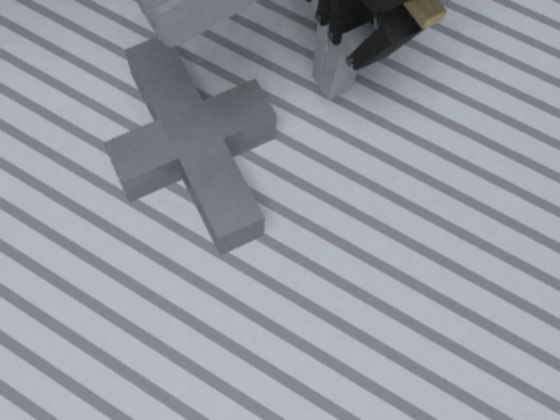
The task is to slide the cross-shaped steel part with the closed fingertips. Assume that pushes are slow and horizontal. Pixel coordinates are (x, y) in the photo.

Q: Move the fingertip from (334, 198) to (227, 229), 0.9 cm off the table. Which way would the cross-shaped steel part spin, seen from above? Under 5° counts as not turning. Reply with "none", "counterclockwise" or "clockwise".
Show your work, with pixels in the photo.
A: In the photo, it goes mostly left.
The center of mass is at (192, 140).
The push's line passes below the center of mass.
Pushing left, below the center of mass, turns it clockwise.
Answer: clockwise
